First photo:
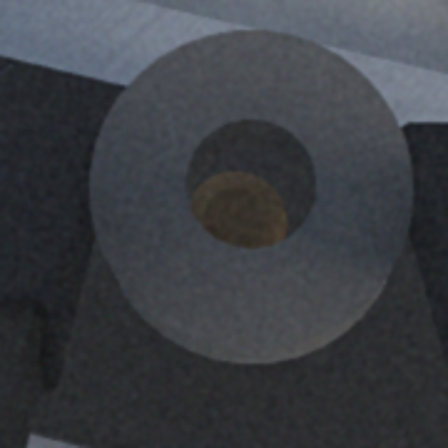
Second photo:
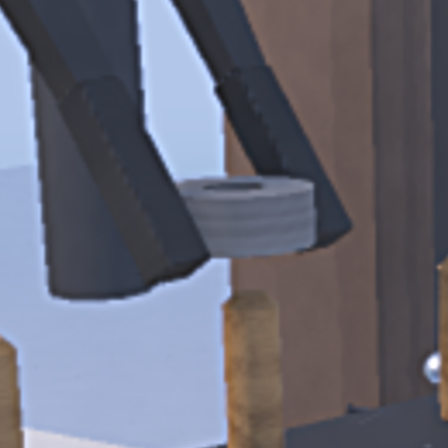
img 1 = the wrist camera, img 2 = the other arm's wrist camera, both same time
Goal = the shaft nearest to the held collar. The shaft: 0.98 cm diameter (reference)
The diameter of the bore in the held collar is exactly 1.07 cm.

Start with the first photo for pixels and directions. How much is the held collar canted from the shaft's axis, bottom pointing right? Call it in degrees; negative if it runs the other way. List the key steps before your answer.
Bottom at (251, 208)
10 mm back along its center line: (251, 182)
If it were straight, that would be at (252, 182)
The difference has a component of 1.3 px left
At about 12.25 px/mm, that's 1.3 / 12.25 = 0.1 mm
Its back end leans asin(0.1 / 10) = 1° that way, so its bottom points right
So: 1
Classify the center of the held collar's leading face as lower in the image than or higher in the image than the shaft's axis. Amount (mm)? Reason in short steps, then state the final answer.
Bottom at (251, 208), shaft at (235, 217)
Gap along the axis ≈ 8.6 mm
Pushed straight on, it lands at (250, 228)
Its miss has a component of 10.3 px down in the image
Scale that way ≈ 10.64 px/mm
Offset = 10.3 / 10.64 = 1.0 mm
So: lower, 1.0 mm
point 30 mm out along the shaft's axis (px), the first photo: (233, 134)
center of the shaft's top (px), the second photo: (249, 293)
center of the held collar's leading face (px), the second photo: (237, 244)
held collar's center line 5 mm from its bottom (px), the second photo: (236, 215)
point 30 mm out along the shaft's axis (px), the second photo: (242, 117)
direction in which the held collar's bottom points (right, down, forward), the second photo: [0.01, 0.97, 0.24]
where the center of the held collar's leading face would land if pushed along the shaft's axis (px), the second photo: (239, 293)
